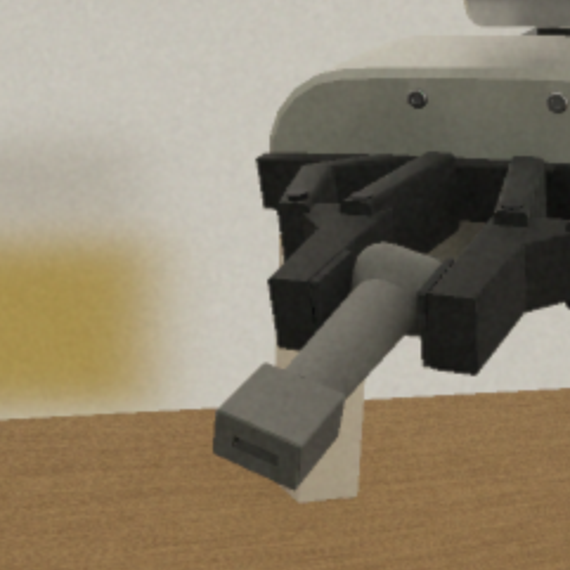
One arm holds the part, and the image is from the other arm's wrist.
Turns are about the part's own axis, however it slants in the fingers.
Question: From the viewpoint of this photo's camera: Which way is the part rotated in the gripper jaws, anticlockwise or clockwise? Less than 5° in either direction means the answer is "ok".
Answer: Clockwise

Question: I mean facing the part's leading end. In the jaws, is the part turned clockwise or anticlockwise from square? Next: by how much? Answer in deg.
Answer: Clockwise, 15.6°

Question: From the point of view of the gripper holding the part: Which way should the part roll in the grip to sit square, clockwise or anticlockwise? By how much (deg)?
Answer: Clockwise, 15.6°
